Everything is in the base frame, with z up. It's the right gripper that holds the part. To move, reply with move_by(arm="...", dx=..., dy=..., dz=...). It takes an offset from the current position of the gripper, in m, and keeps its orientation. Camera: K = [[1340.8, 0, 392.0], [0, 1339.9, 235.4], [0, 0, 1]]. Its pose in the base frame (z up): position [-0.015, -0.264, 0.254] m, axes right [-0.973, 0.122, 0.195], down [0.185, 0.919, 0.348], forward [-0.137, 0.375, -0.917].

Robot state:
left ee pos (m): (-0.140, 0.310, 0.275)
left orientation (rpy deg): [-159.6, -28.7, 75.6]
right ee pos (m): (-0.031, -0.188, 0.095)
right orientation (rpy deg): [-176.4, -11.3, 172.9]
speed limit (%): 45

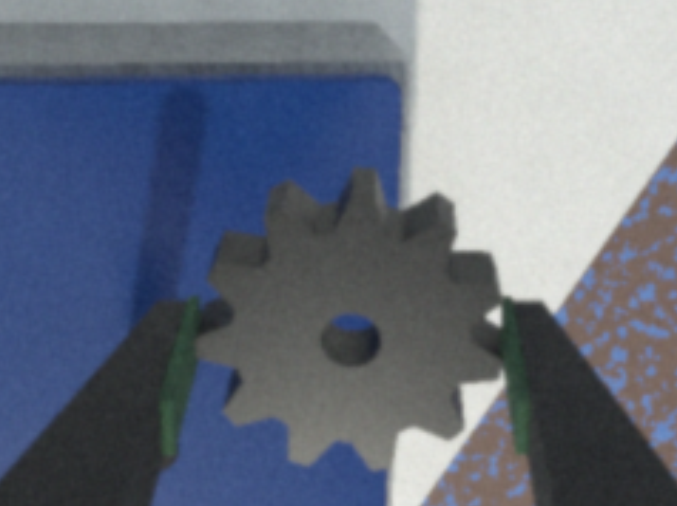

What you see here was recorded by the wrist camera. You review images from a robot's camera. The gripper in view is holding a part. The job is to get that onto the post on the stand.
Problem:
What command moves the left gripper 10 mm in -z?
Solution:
move_by(arm="left", dx=0.000, dy=0.000, dz=-0.010)
